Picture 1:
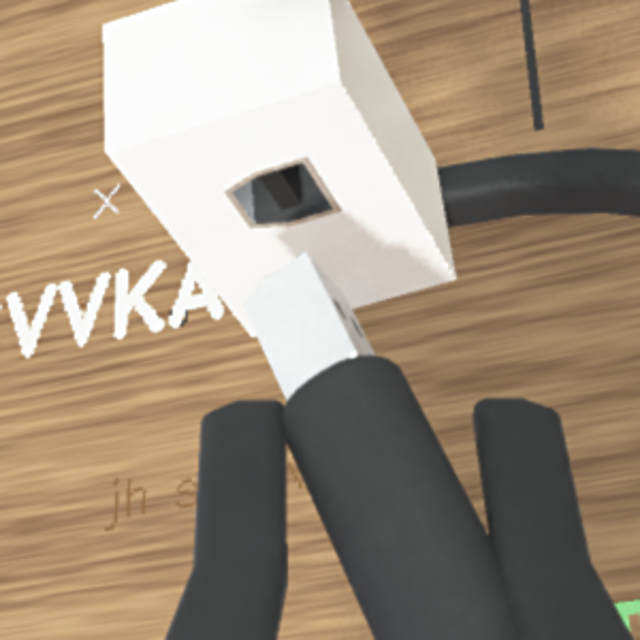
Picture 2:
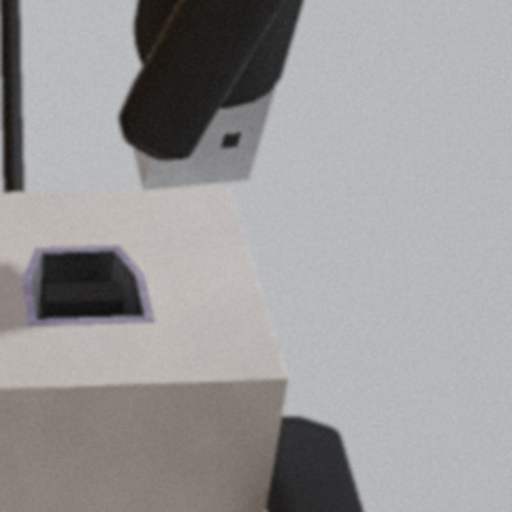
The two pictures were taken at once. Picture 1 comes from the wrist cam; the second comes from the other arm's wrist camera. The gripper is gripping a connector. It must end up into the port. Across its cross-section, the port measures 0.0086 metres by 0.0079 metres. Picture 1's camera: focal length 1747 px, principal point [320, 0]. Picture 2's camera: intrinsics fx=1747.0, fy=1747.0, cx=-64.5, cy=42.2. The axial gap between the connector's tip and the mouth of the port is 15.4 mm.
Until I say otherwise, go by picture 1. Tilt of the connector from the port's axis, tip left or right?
Left

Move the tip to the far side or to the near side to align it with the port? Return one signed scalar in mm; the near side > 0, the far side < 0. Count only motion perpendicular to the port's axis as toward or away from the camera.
-6.8

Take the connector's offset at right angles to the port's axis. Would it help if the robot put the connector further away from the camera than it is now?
Yes

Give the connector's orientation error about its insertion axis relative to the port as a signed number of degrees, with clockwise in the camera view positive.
-5°

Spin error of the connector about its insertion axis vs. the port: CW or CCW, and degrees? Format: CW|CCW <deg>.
CCW 5

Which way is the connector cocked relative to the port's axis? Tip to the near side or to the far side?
Far side

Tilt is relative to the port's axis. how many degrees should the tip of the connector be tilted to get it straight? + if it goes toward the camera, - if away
+5°

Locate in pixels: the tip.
[289, 292]

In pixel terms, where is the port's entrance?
[280, 197]

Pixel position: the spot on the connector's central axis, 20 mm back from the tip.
[377, 473]

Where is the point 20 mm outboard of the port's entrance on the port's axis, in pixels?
[298, 377]

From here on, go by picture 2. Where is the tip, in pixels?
[184, 147]

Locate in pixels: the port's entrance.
[84, 284]

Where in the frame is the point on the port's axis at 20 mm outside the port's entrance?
[100, 84]

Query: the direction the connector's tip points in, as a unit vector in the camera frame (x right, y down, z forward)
[-0.02, 0.62, 0.78]

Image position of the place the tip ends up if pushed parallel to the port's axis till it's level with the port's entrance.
[167, 299]

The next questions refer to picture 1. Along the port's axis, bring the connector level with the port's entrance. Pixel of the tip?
[276, 155]
